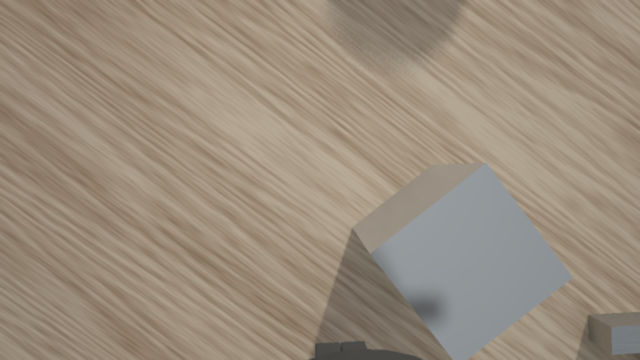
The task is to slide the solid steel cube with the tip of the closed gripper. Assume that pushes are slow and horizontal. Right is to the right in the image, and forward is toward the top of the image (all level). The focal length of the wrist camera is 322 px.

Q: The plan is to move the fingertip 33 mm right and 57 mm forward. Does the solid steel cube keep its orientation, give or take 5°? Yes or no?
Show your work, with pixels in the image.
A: The push goes from [340, 349] to [423, 210].
In the image, it goes mostly up.
The center of mass is at [442, 247]. Projected to the push's height, it's at [460, 258].
The push's line passes left of the center of mass.
Pushing up, left of the center of mass, turns it clockwise.
Answer: No
